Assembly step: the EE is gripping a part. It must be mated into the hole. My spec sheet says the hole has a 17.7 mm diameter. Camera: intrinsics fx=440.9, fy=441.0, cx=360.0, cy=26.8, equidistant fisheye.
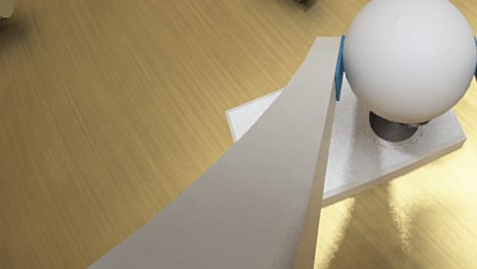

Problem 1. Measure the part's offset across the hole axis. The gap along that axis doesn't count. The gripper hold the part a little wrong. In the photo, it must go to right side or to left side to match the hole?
Left side
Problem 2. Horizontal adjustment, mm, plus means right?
-6.1 mm
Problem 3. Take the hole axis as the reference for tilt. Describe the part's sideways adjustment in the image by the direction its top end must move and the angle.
Right, 2°
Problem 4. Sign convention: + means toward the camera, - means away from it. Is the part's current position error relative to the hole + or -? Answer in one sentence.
The error is -.
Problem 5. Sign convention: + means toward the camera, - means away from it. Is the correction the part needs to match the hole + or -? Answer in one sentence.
The correction is +.
